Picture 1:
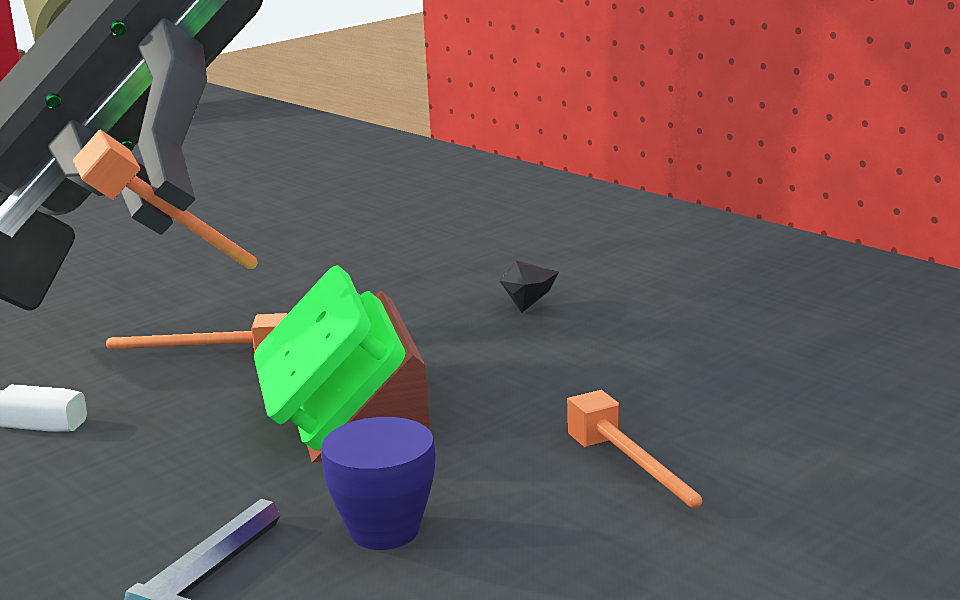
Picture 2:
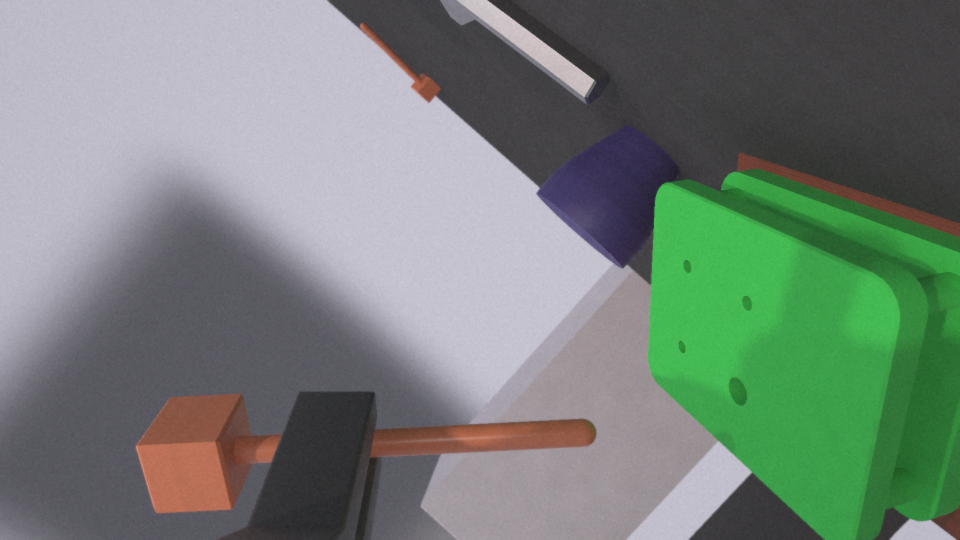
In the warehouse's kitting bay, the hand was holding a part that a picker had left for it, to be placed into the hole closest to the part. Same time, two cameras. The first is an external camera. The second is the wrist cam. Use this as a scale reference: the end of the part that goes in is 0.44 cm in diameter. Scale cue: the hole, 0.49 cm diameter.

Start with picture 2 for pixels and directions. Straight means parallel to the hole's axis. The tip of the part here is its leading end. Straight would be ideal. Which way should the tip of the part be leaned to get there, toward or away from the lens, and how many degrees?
Away from the lens, 13°

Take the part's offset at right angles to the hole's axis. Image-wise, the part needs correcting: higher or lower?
Higher

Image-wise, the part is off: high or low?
Low

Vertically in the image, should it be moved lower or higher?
Higher

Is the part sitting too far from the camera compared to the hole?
No

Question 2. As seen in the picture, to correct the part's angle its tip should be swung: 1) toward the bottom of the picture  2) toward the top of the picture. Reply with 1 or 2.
2

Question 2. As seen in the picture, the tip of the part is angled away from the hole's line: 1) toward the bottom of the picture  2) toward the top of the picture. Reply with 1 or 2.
1

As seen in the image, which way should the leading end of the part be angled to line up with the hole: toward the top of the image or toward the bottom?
top
